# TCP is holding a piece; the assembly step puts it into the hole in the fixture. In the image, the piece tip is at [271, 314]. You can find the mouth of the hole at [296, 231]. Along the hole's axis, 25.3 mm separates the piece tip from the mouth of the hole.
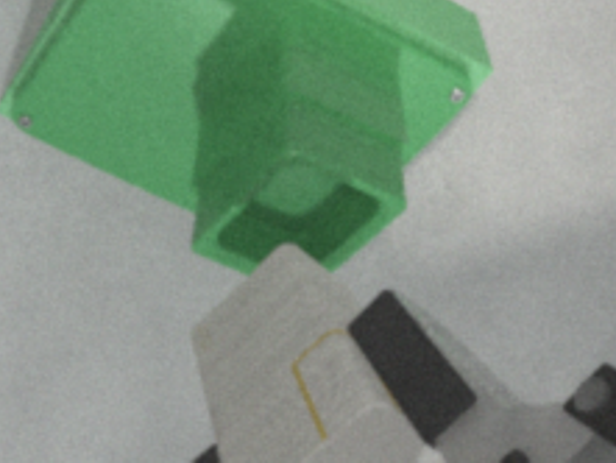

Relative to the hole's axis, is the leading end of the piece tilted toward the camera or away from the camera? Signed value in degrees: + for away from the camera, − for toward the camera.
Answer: 24
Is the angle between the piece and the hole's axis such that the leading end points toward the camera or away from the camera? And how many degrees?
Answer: Away, 24°
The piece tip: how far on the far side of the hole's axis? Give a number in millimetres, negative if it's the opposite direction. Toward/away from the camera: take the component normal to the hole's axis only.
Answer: -2.8
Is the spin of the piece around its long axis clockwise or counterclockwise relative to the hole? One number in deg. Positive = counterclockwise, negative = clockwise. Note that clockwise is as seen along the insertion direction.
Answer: -13
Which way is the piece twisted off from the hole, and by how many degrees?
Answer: Clockwise, 13°
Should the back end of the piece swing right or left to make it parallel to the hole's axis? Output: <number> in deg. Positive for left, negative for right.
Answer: 14
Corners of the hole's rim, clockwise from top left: [207, 248], [292, 166], [389, 209], [299, 286]
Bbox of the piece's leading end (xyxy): [187, 240, 352, 382]
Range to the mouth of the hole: 20.8 cm
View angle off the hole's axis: 49°
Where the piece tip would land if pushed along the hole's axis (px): [276, 223]
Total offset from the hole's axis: 5.4 mm
